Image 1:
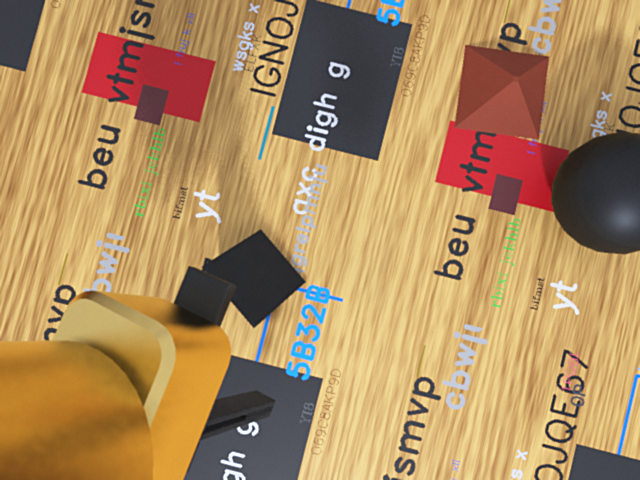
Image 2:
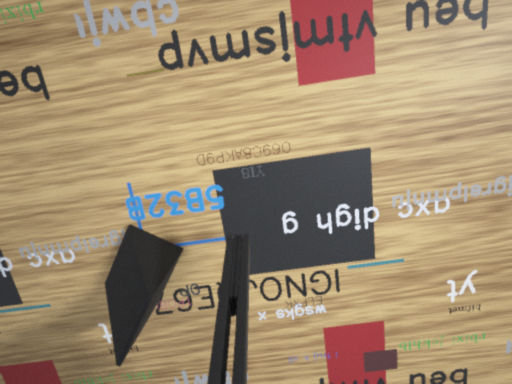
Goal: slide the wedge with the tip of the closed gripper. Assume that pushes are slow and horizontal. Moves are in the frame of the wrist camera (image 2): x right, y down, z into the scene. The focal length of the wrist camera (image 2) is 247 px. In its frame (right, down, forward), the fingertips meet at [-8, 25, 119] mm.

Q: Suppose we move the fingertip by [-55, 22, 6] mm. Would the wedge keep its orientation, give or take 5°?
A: No

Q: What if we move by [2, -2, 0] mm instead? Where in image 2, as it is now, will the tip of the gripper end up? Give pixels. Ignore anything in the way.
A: [242, 239]

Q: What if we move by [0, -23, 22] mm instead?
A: [241, 196]

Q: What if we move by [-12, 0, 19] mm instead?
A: [219, 237]
